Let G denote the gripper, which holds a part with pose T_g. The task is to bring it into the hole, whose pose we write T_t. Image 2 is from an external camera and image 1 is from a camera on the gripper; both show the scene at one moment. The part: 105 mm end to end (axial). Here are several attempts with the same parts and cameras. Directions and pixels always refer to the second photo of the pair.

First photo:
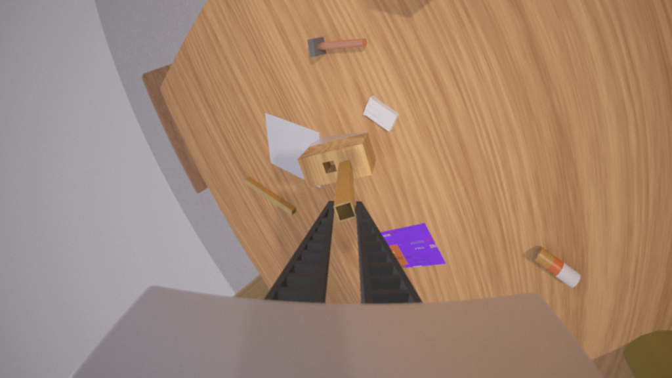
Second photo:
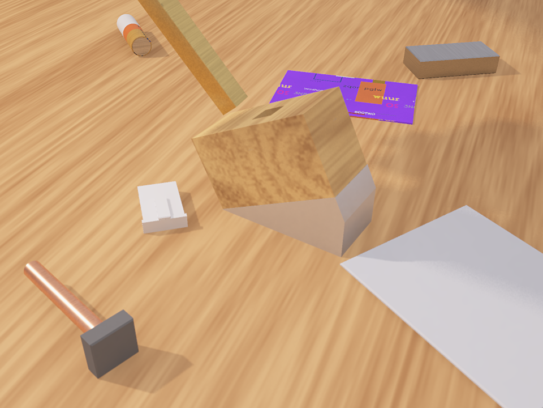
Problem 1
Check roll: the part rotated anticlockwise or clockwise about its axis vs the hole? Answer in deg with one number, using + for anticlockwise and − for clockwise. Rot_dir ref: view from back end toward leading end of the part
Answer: +1
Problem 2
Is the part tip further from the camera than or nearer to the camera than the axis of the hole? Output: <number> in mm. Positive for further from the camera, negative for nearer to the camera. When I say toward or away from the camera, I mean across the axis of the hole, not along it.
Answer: +11.3
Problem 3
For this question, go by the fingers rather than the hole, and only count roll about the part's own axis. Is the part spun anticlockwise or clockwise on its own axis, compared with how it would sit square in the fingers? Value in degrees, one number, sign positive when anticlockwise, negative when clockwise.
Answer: +19
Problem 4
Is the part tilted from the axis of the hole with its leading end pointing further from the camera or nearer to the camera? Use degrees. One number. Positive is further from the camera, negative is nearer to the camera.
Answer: -4
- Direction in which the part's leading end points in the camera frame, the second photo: [0.59, 0.77, 0.25]

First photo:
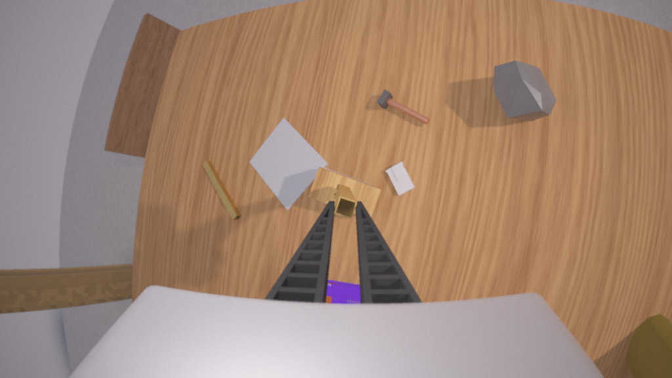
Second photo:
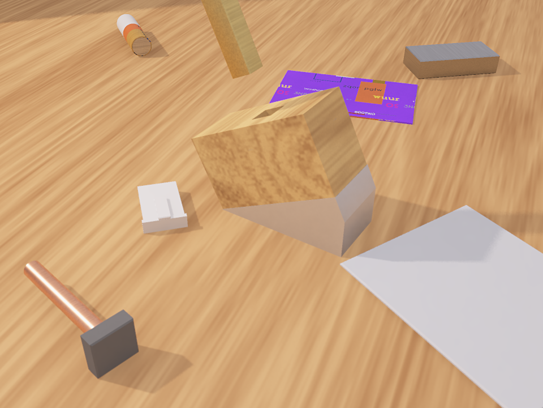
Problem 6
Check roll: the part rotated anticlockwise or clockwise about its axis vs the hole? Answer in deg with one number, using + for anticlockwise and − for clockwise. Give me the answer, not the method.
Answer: +2
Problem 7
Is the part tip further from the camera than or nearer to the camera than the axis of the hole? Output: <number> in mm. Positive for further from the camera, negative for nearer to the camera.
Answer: -1.5
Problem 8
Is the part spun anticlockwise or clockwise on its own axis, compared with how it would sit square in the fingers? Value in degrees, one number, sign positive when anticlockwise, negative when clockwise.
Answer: -18
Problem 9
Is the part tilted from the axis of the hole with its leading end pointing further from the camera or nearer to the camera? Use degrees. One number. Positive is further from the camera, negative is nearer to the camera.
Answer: +1
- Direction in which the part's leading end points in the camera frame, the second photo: [0.36, 0.87, 0.34]

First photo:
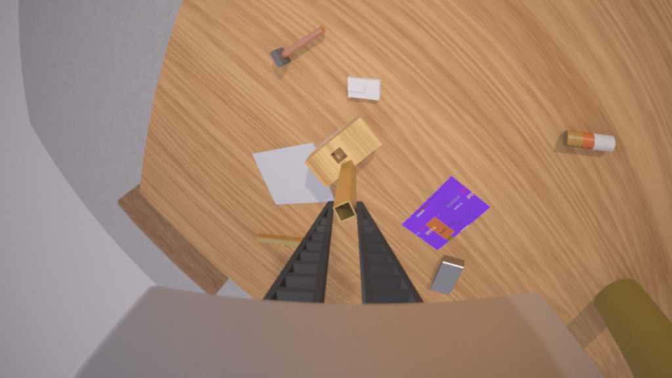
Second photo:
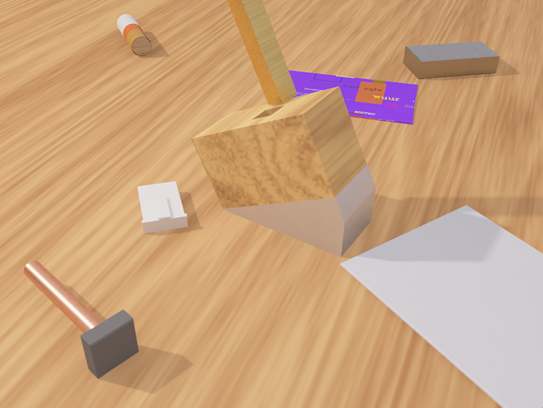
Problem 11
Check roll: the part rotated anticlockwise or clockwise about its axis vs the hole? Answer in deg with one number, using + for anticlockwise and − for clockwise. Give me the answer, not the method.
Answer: -13
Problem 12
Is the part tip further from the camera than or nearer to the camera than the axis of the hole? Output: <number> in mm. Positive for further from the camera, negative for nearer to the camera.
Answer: +10.3
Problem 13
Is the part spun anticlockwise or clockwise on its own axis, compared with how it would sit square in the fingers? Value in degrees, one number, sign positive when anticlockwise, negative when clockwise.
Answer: +26
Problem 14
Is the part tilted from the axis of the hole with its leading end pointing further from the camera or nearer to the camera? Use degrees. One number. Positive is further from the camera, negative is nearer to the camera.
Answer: +2
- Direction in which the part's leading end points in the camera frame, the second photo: [0.37, 0.86, 0.36]

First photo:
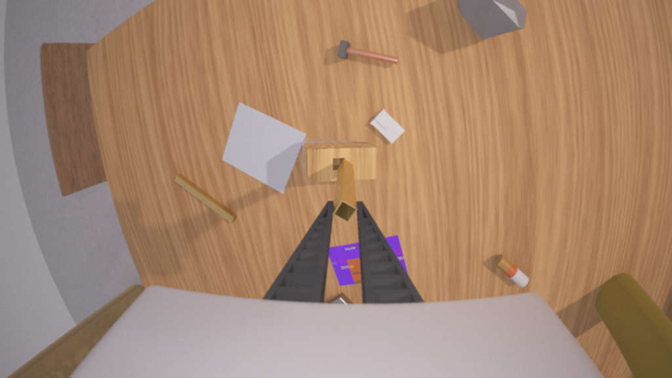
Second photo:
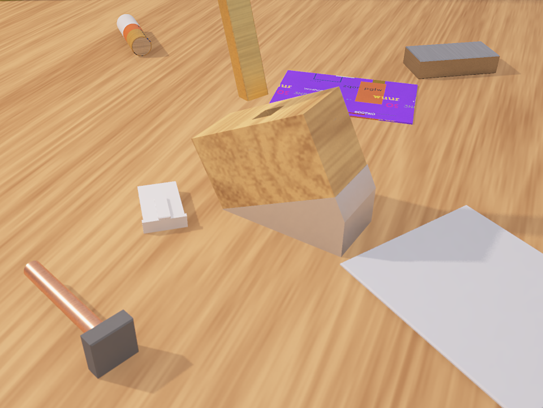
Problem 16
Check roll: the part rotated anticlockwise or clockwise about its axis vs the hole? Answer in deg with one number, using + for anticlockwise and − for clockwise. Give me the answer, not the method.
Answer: -30
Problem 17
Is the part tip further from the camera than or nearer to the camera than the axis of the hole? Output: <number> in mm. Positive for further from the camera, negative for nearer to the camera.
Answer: +3.2
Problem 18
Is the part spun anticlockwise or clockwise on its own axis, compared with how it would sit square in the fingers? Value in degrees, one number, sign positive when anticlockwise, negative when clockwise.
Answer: -30
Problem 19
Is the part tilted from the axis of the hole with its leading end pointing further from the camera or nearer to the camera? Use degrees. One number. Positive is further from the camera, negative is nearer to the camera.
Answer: +9
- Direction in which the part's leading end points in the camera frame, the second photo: [0.19, 0.86, 0.47]

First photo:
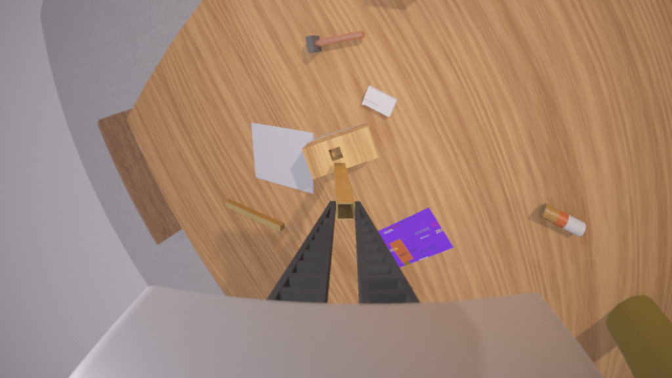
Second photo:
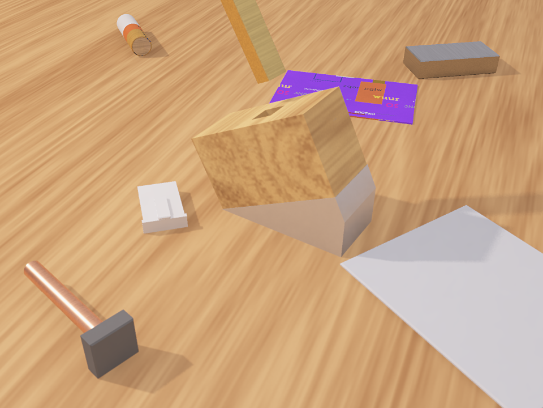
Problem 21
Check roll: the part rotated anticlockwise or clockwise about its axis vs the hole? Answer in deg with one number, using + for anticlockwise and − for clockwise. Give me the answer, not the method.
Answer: -19
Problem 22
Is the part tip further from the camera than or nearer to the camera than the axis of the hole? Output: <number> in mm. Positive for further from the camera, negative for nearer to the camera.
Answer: +8.5
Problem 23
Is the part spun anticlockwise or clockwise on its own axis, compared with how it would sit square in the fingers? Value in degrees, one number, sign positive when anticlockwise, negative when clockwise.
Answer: +1
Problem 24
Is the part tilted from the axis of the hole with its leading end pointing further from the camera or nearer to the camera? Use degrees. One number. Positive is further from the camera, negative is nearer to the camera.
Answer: -2
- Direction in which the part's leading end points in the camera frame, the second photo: [0.41, 0.86, 0.29]

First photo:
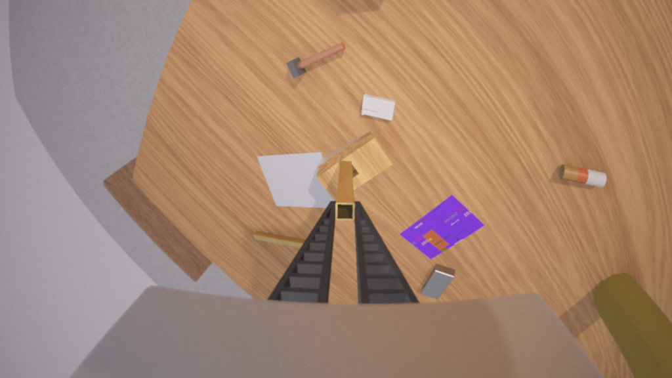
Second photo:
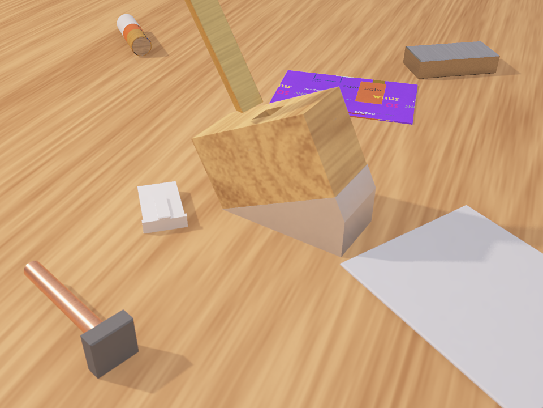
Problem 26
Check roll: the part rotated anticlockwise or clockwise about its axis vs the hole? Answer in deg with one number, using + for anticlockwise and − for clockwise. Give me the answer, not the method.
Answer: -36
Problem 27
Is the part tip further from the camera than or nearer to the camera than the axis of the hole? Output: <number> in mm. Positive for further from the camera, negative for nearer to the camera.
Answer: -6.6
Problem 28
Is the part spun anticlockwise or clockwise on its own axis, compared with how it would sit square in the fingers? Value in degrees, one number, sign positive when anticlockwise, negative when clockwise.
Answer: 0
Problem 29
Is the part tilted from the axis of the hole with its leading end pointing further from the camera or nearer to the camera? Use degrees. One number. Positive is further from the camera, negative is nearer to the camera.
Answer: +3
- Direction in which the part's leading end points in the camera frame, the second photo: [0.40, 0.83, 0.38]
